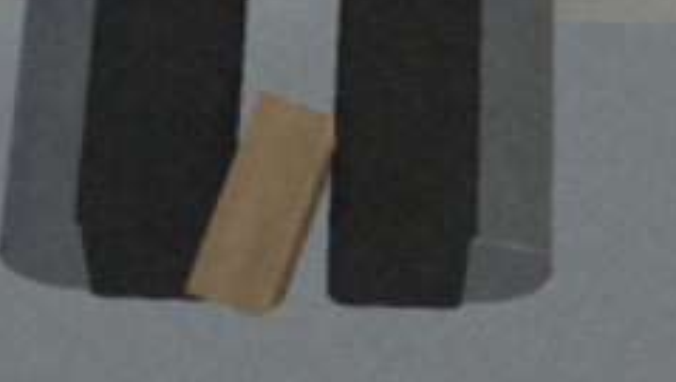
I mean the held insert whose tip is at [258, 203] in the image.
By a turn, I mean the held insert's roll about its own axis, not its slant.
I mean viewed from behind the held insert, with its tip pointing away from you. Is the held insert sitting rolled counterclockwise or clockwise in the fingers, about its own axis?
counterclockwise

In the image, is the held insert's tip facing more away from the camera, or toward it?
toward
